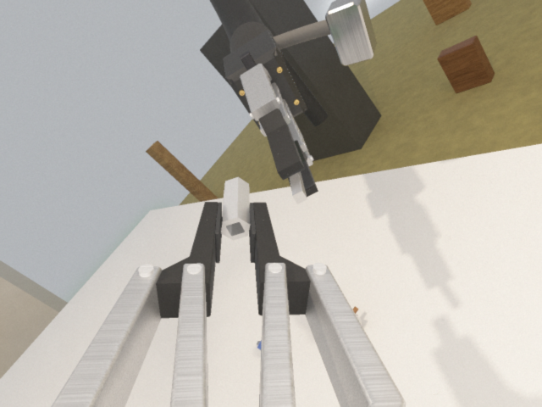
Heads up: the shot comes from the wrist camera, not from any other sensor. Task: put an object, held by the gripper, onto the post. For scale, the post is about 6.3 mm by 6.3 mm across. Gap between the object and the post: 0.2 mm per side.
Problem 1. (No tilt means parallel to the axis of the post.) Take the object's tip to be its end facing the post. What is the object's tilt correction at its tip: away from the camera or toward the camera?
The tip needs 8.5° away from the camera.
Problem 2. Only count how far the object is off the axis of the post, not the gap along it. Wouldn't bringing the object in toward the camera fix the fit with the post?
No
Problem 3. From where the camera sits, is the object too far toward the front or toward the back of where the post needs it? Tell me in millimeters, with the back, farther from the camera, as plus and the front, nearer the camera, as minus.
-11 mm
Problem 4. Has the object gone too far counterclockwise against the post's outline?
No
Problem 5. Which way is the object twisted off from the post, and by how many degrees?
Clockwise, 10.0°
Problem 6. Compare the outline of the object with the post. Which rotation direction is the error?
Clockwise
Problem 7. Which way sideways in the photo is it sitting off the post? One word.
left
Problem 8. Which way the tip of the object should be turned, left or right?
It should be turned to the right.
